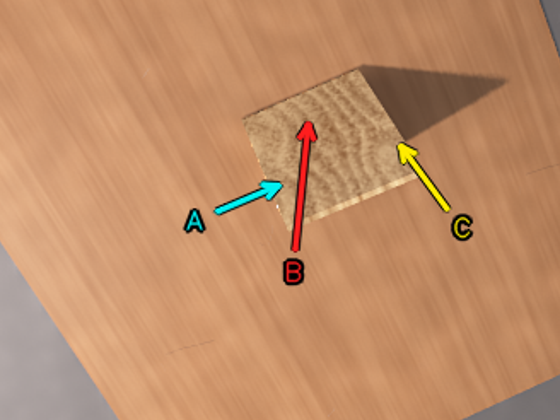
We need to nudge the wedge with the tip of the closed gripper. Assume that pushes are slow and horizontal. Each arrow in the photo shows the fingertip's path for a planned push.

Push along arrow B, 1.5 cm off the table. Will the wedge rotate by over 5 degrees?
Yes
